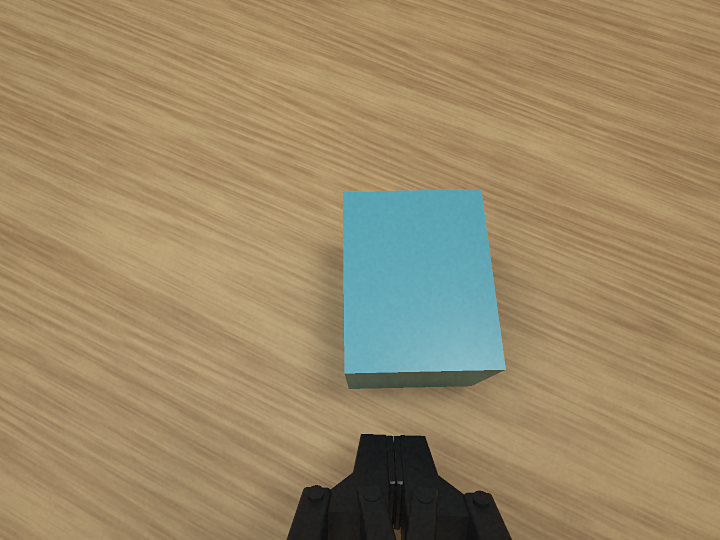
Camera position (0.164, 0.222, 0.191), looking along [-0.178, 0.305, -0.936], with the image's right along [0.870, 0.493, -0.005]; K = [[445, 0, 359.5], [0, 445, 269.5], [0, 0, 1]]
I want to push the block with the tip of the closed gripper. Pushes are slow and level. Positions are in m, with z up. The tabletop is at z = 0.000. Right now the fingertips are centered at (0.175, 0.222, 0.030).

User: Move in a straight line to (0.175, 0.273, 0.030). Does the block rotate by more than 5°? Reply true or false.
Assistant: true

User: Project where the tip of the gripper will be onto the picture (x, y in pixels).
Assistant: (456, 325)

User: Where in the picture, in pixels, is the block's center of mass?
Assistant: (411, 295)
